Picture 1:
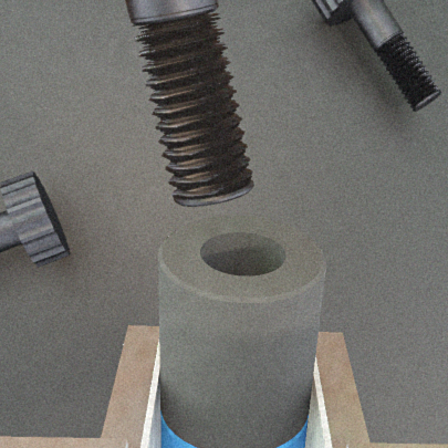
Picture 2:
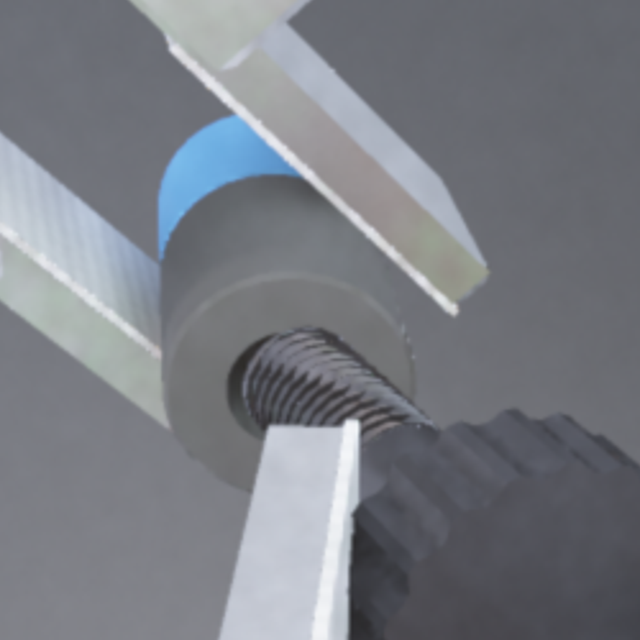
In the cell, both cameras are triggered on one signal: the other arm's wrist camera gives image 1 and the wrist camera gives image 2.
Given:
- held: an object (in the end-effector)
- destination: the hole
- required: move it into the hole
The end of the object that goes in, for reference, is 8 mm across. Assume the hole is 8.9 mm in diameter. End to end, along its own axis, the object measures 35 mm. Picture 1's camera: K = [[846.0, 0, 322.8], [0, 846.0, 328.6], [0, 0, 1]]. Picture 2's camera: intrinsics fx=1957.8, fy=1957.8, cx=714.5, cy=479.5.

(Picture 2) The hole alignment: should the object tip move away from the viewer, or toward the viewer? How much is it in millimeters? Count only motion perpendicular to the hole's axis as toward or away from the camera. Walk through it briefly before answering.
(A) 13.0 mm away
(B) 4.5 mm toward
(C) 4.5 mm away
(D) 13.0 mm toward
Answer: Picture 2: tip at [299, 381], hole at [291, 390]
Picture 1: tip at [214, 194], hole at [243, 253]
Let g be the gap along the axis, d the offset away from picture 2's camera, and s the offset to the right in picture 2
s ≈ 0.6 mm
In picture 2 it looks -0.5 mm out along the axis: 0.43 g + 0.9 d = -0.5
In picture 1 it looks 5.4 mm out along the axis: 0.86 g + 0.42 d + 0.28 s = 5.4
Solving: g = 8.3 mm, d = -4.5 mm
Answer: C

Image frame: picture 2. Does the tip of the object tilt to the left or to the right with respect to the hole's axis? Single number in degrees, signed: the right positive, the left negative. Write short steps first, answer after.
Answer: Tip at [299, 381]
30 mm back along its center line: [510, 590]
If it were straight, that would be at [338, 624]
The difference has a component of 176.3 px to the right
At about 19.19 px/mm, that's 176.3 / 19.19 = 9.2 mm
Its rear end leans asin(9.2 / 30) = 18° that way, so its tip points to the left
Answer: -18

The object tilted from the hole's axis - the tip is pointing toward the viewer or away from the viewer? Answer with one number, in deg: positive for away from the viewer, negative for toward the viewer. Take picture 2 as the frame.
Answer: -1
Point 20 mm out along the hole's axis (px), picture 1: [253, 61]
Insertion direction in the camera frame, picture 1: [-0.10, 0.81, 0.57]
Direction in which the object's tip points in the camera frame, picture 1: [0.16, 0.89, 0.42]
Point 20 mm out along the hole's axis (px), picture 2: [312, 529]
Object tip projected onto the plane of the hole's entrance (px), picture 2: [290, 330]
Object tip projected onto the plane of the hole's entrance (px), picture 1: [212, 268]

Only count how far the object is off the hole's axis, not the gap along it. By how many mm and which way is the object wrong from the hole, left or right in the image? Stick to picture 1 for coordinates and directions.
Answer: 3.1 mm left

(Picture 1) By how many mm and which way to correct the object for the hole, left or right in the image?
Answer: 3.1 mm right
